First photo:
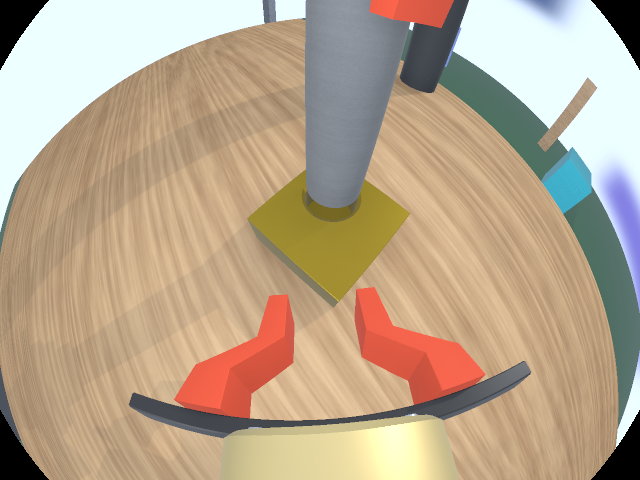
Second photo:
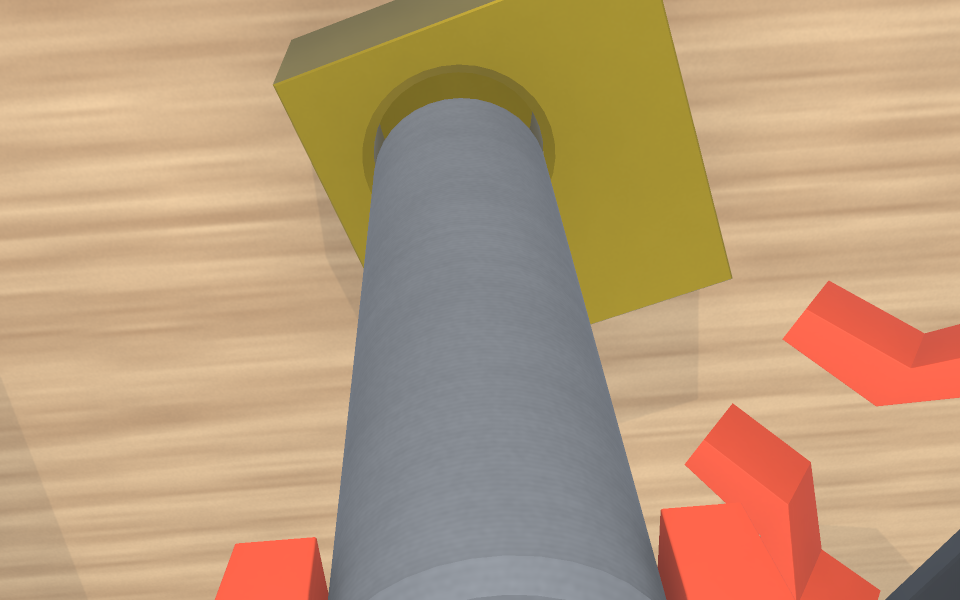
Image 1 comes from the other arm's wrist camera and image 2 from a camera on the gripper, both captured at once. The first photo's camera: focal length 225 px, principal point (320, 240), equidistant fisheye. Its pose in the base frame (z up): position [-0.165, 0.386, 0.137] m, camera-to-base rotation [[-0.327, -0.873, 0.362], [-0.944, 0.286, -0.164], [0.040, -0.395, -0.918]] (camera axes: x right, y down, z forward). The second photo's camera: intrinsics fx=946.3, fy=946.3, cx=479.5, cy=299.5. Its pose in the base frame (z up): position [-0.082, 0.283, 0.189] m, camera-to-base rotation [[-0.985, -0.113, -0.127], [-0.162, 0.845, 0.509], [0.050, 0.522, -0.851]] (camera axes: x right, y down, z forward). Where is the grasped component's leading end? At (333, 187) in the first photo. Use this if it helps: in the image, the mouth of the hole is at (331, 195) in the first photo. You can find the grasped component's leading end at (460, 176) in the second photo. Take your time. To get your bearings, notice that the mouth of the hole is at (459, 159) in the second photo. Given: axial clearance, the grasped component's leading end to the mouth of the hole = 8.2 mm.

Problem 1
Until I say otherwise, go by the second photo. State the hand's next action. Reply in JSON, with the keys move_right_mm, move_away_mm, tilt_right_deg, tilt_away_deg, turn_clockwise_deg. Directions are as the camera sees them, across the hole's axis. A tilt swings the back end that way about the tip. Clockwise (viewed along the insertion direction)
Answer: {"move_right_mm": 0.0, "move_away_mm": 0.2, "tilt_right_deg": 0, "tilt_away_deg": 0, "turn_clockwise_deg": 0}
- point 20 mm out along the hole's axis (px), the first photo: (335, 173)
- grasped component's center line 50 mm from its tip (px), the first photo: (344, 112)
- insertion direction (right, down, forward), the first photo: [-0.04, 0.40, 0.92]
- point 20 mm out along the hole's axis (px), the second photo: (463, 207)
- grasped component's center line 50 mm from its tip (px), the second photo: (473, 333)
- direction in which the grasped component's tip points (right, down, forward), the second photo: [-0.05, -0.52, 0.85]
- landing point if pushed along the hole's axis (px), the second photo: (459, 158)
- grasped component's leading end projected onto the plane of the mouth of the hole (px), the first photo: (332, 195)
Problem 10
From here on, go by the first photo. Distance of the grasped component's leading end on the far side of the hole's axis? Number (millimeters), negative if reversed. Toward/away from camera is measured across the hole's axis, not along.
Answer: 0
